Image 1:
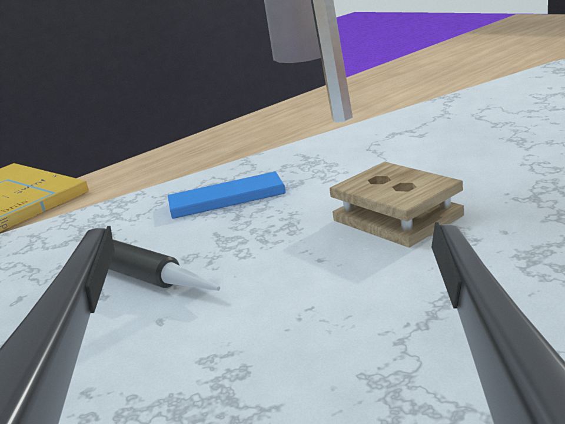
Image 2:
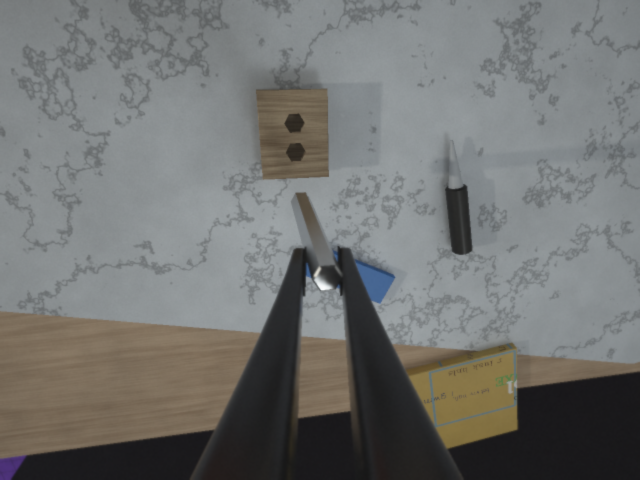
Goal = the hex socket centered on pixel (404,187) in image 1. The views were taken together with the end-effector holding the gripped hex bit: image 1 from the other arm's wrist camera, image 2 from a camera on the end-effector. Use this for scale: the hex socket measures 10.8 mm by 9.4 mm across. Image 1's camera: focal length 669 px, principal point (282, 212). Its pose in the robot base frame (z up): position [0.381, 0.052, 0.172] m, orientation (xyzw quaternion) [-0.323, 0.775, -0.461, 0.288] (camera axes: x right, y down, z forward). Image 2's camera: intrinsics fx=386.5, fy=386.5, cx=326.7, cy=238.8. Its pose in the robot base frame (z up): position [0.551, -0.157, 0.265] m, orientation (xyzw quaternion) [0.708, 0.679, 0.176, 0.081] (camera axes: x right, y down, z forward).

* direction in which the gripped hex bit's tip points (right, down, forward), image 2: [-0.17, -0.39, 0.90]
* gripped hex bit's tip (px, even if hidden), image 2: (300, 200)
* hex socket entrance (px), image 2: (294, 123)
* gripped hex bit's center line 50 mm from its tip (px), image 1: (323, 7)
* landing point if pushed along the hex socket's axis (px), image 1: (348, 171)
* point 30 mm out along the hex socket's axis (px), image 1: (398, 120)
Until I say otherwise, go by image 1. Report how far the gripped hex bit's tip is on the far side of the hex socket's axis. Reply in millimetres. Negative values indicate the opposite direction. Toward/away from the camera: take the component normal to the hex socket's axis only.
24.8
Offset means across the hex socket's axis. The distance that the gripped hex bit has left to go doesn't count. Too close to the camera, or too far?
Too far.
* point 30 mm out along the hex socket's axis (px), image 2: (298, 128)
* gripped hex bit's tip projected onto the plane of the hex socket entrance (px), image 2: (297, 188)
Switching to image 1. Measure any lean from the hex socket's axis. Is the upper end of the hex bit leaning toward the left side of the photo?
Yes
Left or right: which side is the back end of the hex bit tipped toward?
Left
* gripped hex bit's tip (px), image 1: (342, 119)
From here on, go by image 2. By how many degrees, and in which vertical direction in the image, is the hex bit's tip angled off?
2.6° up
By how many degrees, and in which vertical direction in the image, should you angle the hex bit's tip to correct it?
2.6° down
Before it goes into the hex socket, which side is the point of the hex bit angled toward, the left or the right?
It's angled toward the left.
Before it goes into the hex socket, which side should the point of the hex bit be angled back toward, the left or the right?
It should be angled back toward the right.
